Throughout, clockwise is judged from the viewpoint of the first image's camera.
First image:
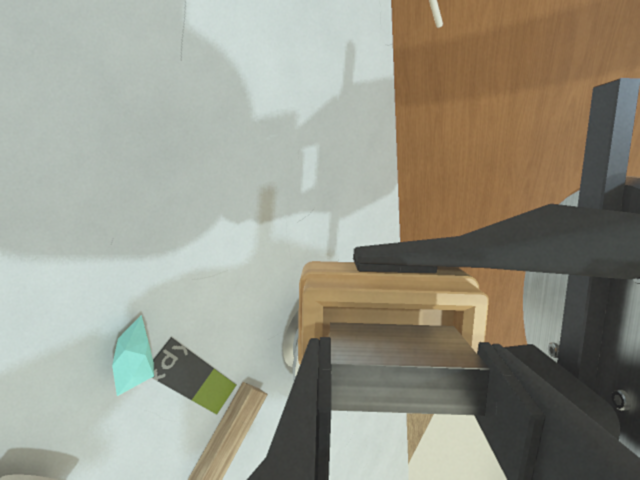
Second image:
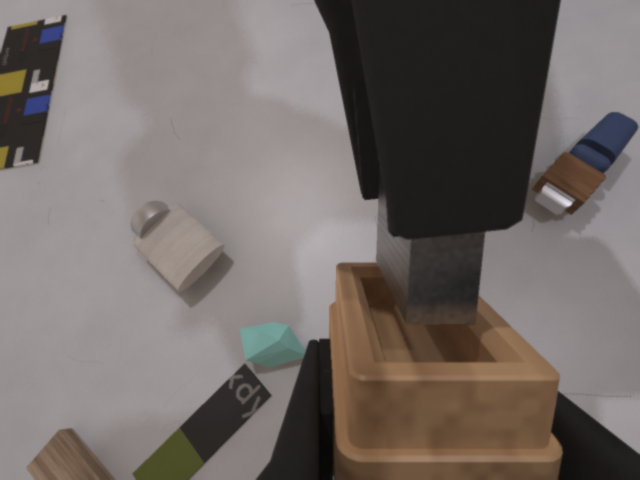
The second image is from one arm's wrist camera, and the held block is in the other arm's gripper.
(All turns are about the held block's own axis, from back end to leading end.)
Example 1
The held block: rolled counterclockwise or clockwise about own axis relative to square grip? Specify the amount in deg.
0°

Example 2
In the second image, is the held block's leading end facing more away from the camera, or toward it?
away
